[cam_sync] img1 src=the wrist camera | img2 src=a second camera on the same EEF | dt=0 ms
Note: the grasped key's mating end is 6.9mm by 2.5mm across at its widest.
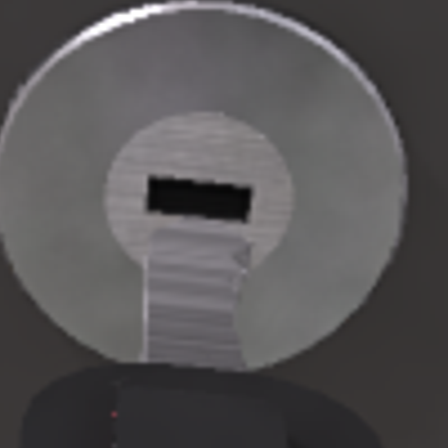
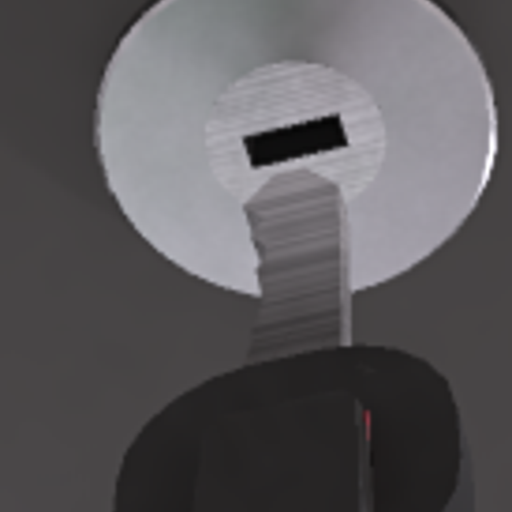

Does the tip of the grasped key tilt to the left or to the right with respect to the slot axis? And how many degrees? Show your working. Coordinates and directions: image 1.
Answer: Tip at (199, 235)
20 mm back along its center line: (200, 384)
If it were straight, that would be at (201, 383)
The difference has a component of 0.2 px to the left
At about 16.86 px/mm, that's 0.2 / 16.86 = 0.0 mm
Its back end leans asin(0.0 / 20) = 0° that way
=> 0°
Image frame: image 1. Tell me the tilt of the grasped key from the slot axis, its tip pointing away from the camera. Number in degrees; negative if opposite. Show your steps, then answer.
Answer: Tip at (199, 235)
20 mm back along its center line: (200, 384)
If it were straight, that would be at (201, 383)
The difference has a component of 0.6 px further from the camera
At about 14.71 px/mm, that's 0.6 / 14.71 = 0.0 mm
Its back end leans asin(0.0 / 20) = 0° that way
=> 0
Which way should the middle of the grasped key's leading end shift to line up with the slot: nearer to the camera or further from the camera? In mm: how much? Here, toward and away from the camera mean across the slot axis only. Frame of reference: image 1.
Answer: 0.0 mm
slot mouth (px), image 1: (199, 199)
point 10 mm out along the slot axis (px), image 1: (199, 264)
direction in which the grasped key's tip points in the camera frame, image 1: [0.00, -0.44, 0.90]
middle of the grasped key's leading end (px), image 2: (294, 186)
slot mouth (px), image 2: (295, 141)
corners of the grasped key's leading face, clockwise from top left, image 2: (274, 174), (303, 167), (313, 197), (285, 204)
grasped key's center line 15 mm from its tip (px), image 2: (293, 318)
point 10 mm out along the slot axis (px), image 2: (294, 222)
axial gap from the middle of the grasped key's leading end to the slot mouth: 5.7 mm
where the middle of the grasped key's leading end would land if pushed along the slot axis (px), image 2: (294, 141)
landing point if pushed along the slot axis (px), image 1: (199, 199)
